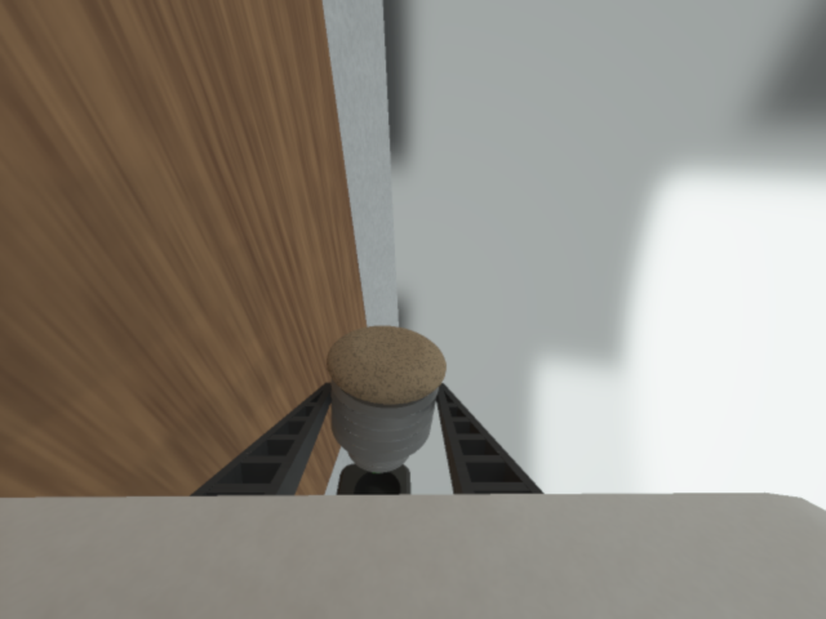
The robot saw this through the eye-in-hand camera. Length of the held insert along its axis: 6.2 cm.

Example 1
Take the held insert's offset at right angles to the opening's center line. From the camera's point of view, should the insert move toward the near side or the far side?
Toward the near side.
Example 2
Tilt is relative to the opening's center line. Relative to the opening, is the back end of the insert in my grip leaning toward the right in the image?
Yes
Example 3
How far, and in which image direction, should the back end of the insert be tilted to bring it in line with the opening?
5.2° to the left
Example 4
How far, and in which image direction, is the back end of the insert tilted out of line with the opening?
5.2° to the right
